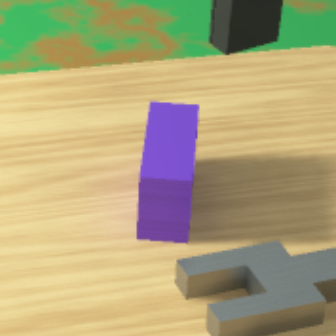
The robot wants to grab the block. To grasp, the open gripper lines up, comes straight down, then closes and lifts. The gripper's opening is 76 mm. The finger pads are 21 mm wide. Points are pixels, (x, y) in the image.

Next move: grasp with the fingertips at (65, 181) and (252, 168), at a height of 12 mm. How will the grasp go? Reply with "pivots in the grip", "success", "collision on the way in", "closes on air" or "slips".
success
